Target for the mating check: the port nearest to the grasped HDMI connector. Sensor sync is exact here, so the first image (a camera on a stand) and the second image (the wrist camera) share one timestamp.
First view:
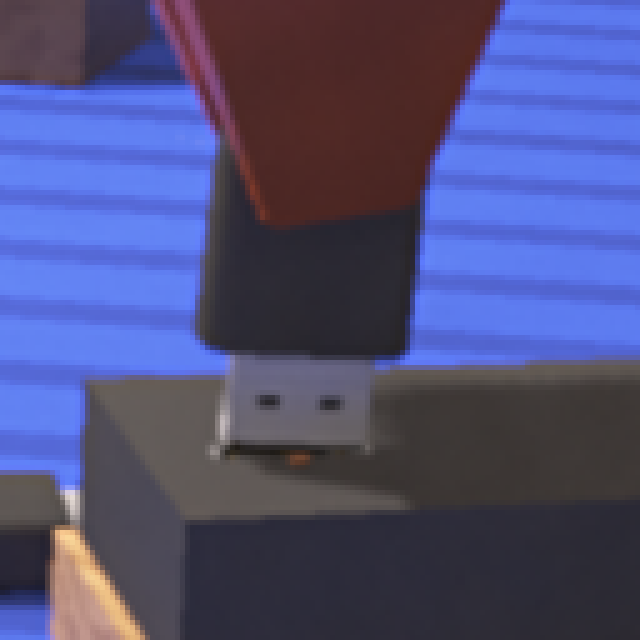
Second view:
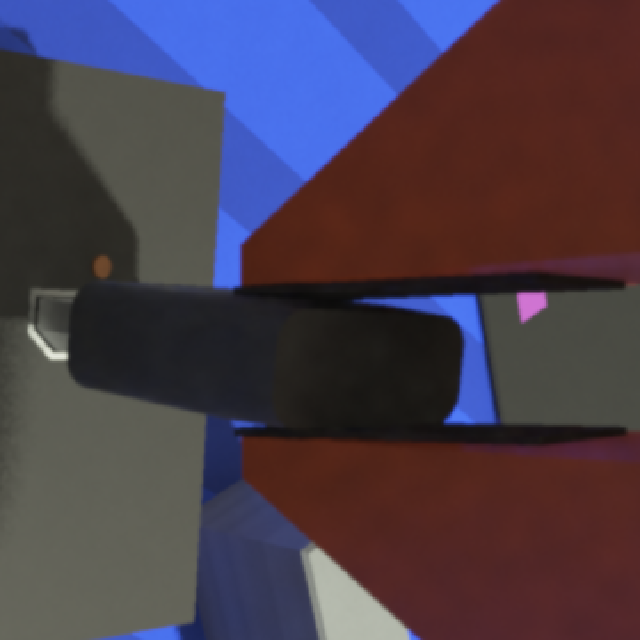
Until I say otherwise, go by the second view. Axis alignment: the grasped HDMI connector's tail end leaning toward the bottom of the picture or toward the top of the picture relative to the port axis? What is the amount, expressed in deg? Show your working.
Tip at [101, 325]
30 mm back along its center line: [351, 366]
If it were straight, that would be at [374, 352]
The difference has a component of 16.2 px toward the bottom of the picture
At about 13.78 px/mm, that's 16.2 / 13.78 = 1.2 mm
Its tail end leans asin(1.2 / 30) = 2° that way, so its tip points toward the top of the picture
So: down, 2°

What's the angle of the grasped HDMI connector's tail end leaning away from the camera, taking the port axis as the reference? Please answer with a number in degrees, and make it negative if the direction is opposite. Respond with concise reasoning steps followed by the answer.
If it were straight, the grasped HDMI connector would be seen about 42° from end-on
It's seen about 37° from end-on
Its tail end leans 42 - 37 = 5° nearer to the camera, so its tip points further from the camera
So: -5
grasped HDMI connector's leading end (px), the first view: [289, 440]
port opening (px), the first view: [288, 447]
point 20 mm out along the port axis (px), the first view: [297, 246]
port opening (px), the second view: [96, 325]
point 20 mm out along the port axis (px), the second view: [264, 341]
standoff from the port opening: 0.7 mm
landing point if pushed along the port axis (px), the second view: [95, 325]
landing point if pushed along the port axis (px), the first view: [289, 447]

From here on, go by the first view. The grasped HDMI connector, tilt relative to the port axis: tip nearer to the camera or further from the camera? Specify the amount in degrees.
nearer, 3°

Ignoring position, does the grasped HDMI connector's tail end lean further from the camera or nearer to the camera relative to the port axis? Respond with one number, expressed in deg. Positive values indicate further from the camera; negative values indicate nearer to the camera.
+3
